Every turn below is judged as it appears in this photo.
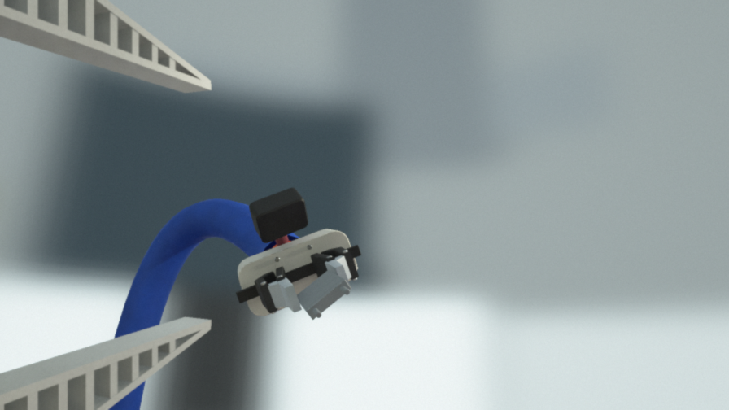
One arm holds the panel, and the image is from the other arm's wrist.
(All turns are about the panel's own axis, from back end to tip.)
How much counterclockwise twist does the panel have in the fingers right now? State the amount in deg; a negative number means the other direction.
17

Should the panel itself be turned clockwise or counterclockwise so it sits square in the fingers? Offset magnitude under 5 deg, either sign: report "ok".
clockwise
